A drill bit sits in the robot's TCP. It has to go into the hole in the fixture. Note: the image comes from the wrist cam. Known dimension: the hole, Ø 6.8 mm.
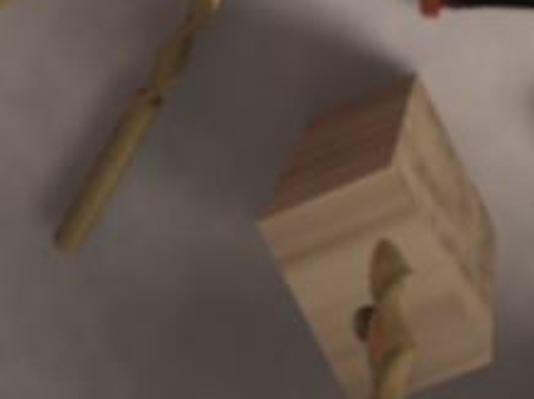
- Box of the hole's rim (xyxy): [351, 305, 393, 345]
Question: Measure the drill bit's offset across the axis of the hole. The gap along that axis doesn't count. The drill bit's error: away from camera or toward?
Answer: Toward the camera.
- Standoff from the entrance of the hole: 17.6 mm
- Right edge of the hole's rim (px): (393, 331)
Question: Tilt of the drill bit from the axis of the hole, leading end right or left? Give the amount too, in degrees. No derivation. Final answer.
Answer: 7 deg left
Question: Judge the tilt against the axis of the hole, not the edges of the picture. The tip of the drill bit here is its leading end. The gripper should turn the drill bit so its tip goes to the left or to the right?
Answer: So the tip goes to the right.
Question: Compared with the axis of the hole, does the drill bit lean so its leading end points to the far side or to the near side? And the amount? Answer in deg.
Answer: 2 deg to the far side
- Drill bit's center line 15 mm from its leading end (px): (391, 320)
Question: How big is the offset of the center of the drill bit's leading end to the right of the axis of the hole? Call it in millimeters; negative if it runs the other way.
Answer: 0.5
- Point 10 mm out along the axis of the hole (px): (362, 366)
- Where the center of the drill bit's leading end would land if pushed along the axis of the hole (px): (406, 193)
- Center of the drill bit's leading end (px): (391, 255)
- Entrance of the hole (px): (372, 325)
